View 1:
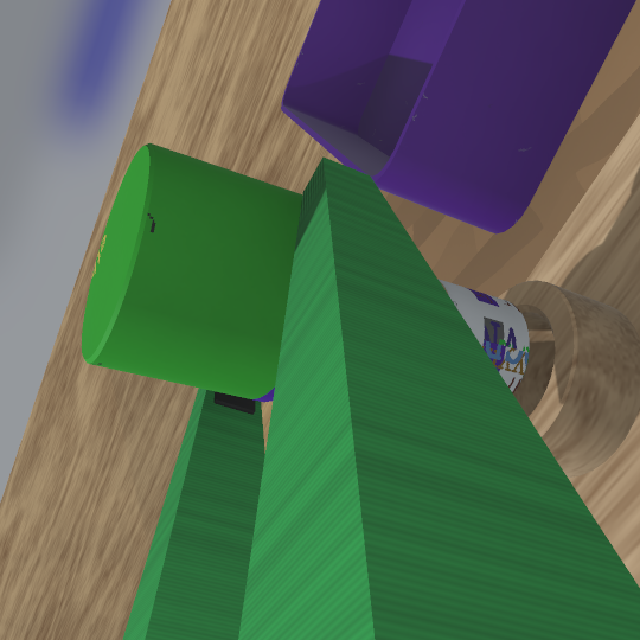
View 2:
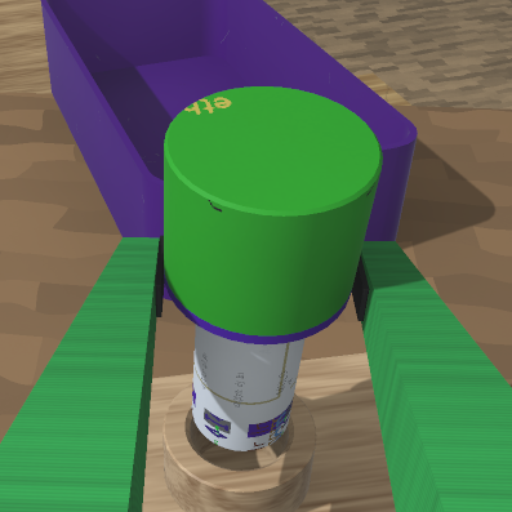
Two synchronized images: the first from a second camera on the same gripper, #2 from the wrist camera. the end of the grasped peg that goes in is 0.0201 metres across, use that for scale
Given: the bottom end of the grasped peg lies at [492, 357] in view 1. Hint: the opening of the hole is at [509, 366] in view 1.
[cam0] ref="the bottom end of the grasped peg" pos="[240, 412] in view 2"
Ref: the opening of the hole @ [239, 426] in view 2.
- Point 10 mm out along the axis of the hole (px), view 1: [460, 350]
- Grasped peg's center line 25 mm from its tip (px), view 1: [370, 322]
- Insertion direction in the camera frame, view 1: [0.91, 0.31, 0.27]
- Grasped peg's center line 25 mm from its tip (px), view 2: [249, 332]
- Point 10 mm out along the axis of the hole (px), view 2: [241, 393]
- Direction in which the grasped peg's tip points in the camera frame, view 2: [-0.01, 0.71, 0.70]
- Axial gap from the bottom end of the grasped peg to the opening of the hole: 3.1 mm
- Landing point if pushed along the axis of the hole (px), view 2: [239, 422]
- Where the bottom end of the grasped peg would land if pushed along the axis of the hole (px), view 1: [507, 362]
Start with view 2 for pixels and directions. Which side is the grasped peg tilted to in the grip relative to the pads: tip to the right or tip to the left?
Left
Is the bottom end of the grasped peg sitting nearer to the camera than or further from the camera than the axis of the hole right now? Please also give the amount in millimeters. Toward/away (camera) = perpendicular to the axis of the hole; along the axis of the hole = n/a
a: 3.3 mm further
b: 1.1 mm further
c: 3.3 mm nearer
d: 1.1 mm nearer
b
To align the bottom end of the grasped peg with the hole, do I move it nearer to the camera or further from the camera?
Nearer
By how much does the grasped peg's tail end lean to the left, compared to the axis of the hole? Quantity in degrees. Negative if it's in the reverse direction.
-2
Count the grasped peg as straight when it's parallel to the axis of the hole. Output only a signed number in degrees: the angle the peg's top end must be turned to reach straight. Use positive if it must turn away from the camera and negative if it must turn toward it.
6
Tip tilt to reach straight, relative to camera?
6° toward the camera.
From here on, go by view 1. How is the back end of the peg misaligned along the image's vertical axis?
Tilted down
